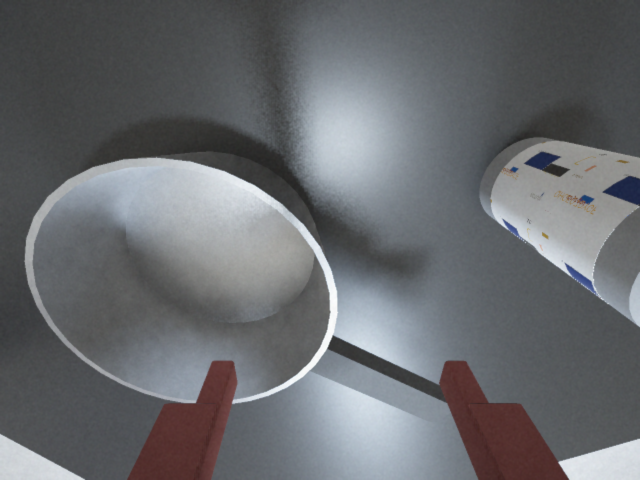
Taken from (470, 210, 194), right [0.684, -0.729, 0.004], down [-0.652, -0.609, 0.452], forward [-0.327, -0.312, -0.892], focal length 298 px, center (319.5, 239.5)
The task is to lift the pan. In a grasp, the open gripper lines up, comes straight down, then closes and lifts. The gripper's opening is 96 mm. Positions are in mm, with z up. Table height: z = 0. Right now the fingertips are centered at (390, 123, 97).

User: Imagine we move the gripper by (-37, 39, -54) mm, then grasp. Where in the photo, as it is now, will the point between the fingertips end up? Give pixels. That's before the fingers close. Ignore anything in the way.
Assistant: (248, 299)

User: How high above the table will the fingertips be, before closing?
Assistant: 43 mm

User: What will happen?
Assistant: A finger hits the pan on the way in.

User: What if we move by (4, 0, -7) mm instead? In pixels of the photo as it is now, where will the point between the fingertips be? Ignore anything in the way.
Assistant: (344, 356)

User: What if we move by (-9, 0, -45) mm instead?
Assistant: (323, 317)

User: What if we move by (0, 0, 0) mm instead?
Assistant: (338, 372)

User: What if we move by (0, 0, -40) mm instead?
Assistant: (334, 314)
